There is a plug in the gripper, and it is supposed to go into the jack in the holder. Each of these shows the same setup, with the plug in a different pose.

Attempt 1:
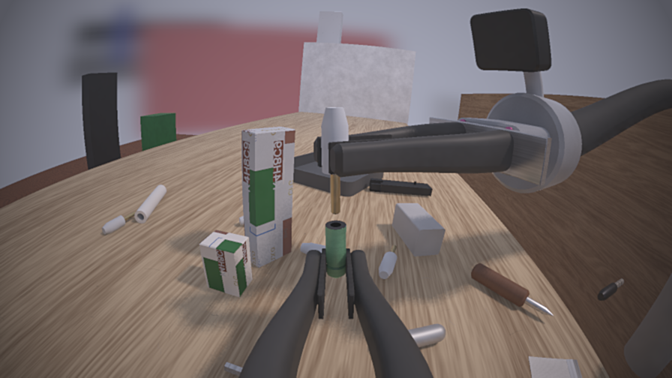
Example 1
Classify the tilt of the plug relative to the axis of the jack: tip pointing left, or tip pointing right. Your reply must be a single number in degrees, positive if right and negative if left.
0

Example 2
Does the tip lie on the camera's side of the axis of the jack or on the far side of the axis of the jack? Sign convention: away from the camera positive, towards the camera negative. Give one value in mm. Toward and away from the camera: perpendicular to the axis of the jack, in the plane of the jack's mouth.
0.0

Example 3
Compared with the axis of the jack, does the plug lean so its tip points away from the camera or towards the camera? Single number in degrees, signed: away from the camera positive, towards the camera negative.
0
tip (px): (335, 213)

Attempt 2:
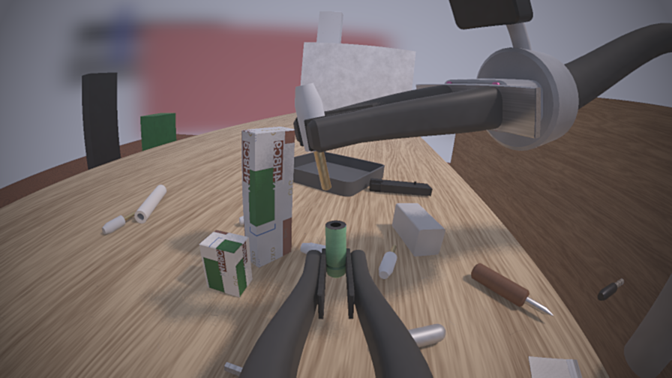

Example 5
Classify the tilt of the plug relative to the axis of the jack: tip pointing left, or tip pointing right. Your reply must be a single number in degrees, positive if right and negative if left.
11

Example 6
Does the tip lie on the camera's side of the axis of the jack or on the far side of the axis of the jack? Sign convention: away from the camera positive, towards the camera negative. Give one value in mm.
2.7

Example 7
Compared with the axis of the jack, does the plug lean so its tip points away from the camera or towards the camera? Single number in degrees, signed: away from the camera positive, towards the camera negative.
4
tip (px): (326, 188)

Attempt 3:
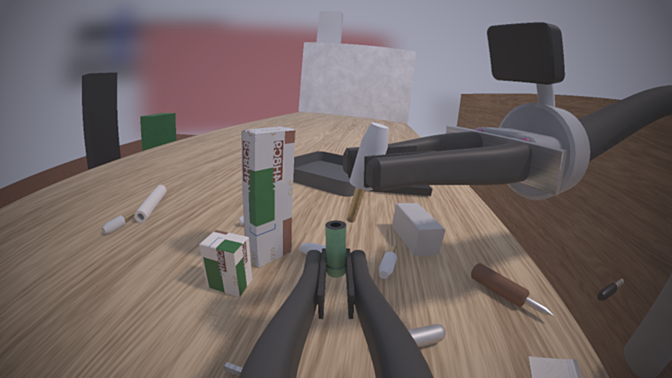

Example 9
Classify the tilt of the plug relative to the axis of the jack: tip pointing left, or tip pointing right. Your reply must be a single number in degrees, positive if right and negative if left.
-15

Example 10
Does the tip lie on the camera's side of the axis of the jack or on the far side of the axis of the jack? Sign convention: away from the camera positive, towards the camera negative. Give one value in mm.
2.7

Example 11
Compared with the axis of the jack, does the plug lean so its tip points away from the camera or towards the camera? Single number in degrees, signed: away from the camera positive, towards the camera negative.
6
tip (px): (350, 221)

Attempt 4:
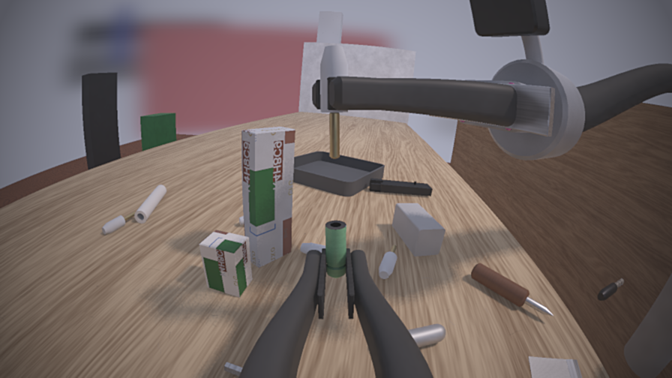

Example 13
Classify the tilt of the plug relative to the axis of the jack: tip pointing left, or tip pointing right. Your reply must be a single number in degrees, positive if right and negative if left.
0

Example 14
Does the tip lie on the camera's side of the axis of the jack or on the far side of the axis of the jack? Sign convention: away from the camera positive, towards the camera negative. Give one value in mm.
0.2

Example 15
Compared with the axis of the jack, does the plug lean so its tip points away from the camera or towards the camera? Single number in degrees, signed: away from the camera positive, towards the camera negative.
0
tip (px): (334, 157)

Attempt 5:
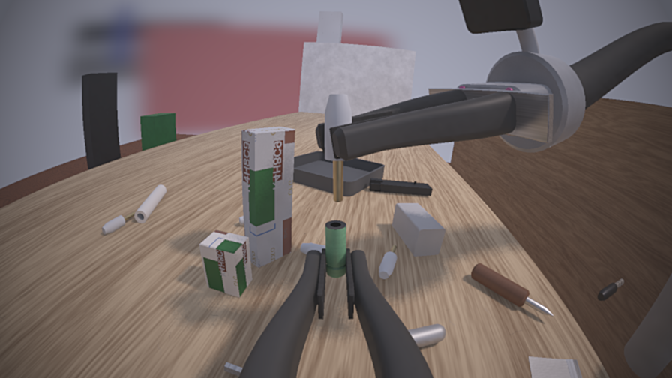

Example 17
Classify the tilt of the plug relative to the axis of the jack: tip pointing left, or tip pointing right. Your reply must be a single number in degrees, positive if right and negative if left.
-1

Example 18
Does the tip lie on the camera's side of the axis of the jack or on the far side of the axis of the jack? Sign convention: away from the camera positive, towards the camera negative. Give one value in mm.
0.5

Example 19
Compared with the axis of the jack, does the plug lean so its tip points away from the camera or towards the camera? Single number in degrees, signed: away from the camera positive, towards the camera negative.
-1
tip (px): (338, 201)

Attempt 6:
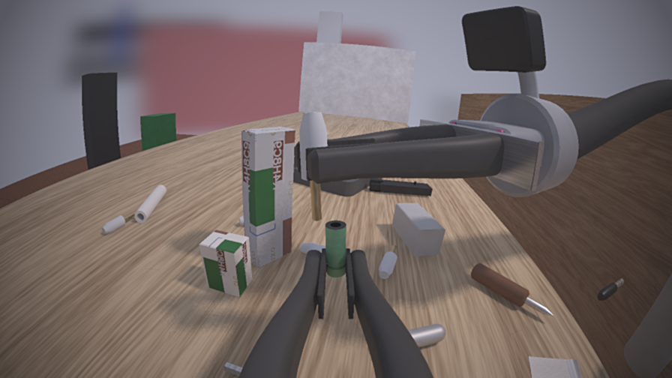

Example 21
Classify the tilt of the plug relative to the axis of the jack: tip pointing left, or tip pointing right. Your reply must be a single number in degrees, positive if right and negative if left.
1

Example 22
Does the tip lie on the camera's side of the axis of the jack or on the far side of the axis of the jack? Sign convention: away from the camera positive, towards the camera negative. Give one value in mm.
-2.8

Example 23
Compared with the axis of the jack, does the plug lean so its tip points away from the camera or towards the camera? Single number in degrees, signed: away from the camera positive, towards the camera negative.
-2
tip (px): (317, 219)

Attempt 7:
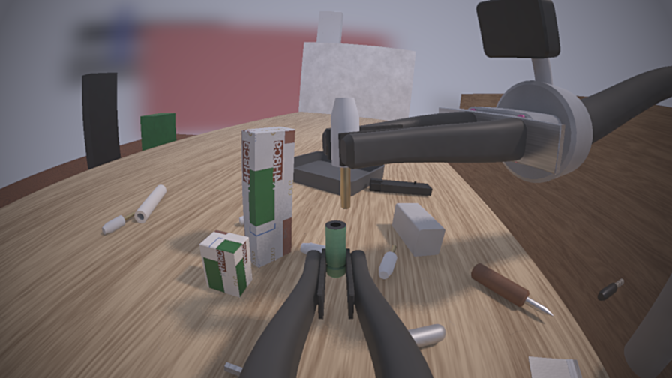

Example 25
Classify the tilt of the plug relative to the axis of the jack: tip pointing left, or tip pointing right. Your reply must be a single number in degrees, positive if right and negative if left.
1

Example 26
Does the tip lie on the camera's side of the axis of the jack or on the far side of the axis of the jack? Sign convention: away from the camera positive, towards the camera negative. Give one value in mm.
-3.6

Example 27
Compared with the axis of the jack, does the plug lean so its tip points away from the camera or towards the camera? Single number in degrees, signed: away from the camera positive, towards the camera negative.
0
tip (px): (345, 207)
